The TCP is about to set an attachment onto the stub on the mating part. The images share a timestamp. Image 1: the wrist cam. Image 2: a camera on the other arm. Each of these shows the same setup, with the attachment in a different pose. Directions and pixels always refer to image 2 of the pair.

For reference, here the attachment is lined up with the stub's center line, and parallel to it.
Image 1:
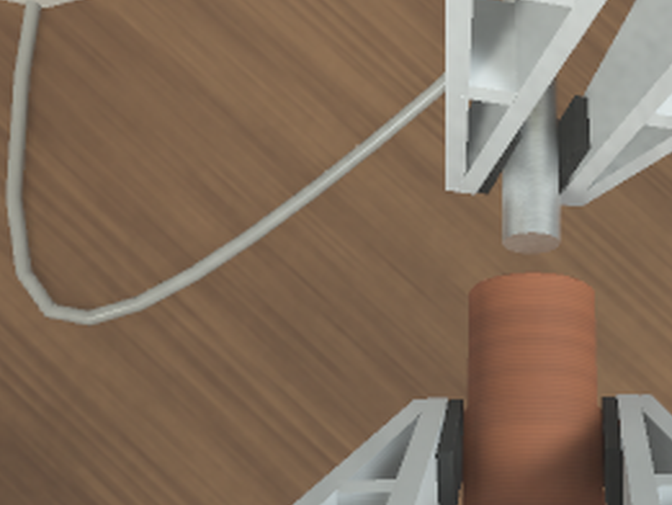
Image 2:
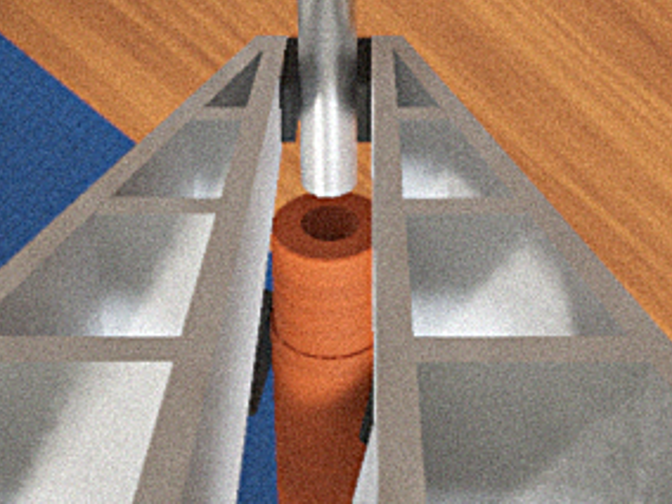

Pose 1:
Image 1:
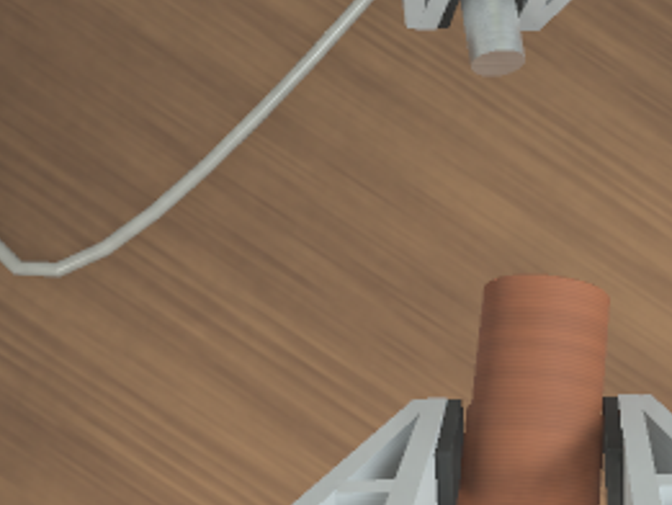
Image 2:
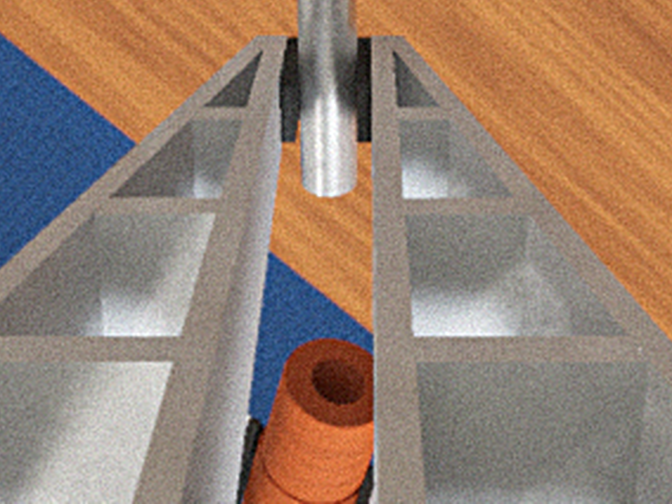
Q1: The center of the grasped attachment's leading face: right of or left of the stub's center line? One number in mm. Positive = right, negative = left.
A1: 0.9

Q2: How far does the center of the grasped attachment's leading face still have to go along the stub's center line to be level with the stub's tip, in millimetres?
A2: 35.3 mm

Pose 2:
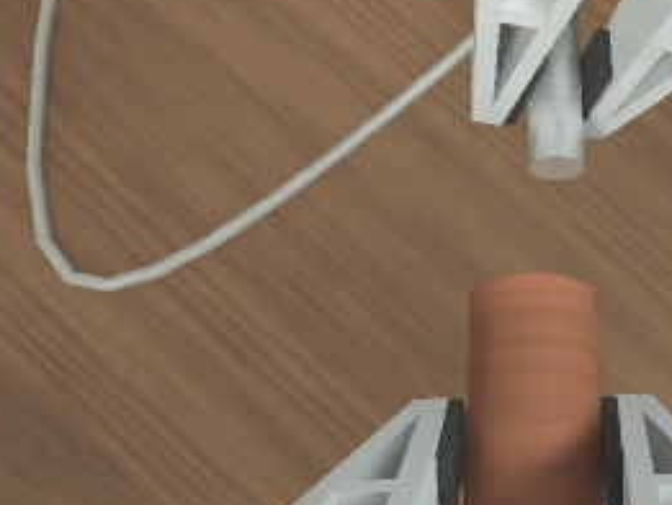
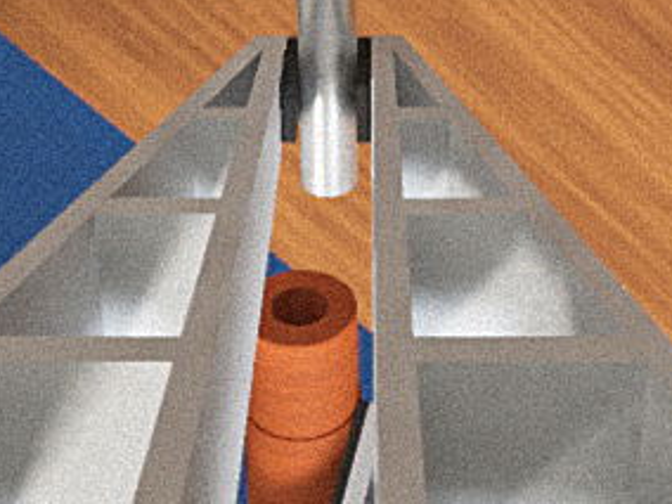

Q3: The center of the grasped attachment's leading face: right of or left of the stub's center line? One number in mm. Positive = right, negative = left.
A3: -4.7

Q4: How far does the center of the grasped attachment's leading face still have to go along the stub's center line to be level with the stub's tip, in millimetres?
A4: 20.3 mm

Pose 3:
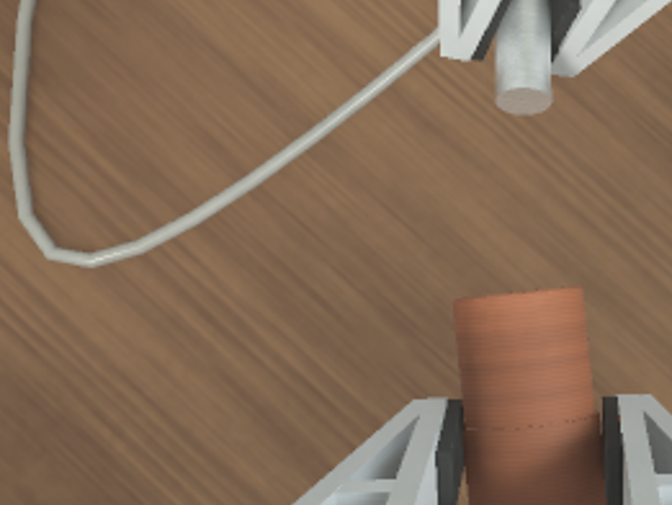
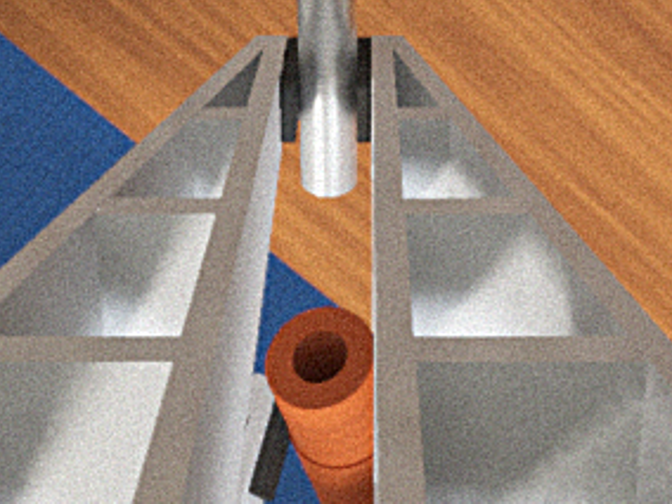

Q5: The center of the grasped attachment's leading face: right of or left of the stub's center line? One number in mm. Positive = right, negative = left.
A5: -1.8

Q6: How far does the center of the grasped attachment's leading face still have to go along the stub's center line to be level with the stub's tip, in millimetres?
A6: 29.6 mm
